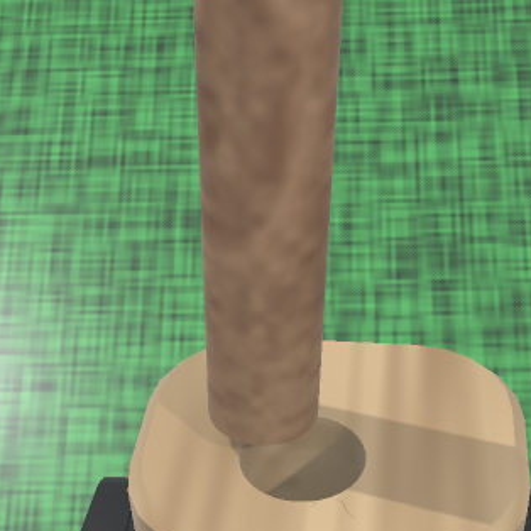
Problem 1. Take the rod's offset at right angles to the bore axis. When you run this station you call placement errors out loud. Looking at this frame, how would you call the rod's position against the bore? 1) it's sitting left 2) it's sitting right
1
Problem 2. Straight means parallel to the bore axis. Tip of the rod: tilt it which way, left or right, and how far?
3° to the right
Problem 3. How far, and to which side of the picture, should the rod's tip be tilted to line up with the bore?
3° to the right
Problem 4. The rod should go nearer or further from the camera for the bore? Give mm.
Nearer, 3 mm.
